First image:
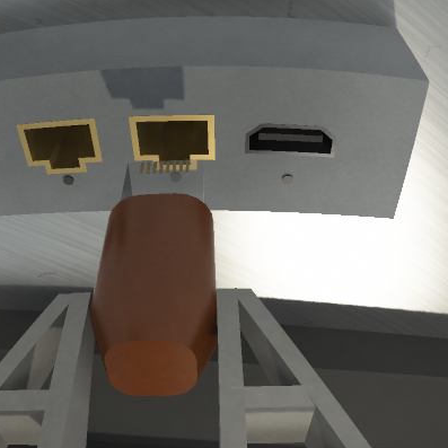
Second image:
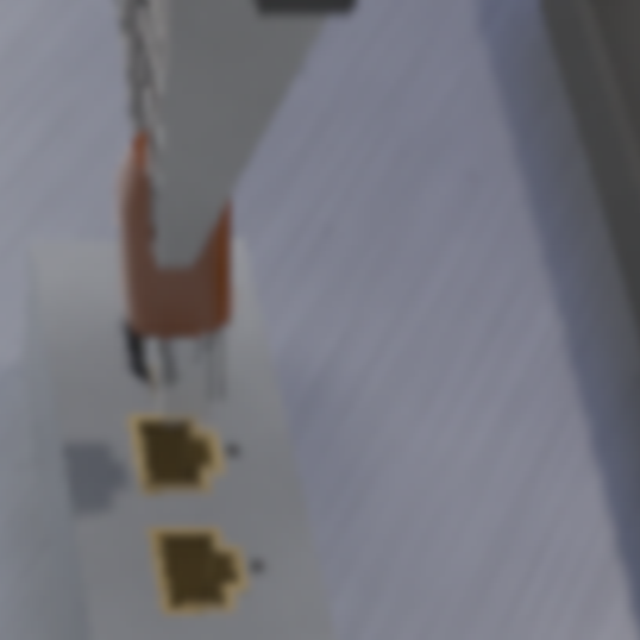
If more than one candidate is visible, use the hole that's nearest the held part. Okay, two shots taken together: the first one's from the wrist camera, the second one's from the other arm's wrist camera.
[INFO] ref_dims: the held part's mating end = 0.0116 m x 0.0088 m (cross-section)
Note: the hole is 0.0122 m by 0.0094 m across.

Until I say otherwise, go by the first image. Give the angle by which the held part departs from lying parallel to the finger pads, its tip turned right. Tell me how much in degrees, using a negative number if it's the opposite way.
0
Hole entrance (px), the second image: (169, 453)
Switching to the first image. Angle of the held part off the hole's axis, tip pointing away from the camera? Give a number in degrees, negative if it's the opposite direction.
7
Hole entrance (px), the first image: (172, 138)
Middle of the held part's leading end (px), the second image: (179, 392)
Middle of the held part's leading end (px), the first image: (166, 177)
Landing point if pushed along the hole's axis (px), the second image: (171, 453)
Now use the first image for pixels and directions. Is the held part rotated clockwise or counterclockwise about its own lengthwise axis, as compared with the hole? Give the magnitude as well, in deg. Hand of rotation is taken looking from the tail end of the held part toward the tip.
0 deg
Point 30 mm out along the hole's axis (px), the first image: (153, 258)
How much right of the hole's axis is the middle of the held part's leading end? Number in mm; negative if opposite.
0.1
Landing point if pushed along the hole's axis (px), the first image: (173, 139)
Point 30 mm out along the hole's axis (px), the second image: (191, 287)
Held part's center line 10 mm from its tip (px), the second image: (178, 334)
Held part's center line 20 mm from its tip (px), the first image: (160, 255)
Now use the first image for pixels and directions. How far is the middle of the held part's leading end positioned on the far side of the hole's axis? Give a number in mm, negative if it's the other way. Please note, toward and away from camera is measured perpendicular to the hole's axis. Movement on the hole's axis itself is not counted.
0.2
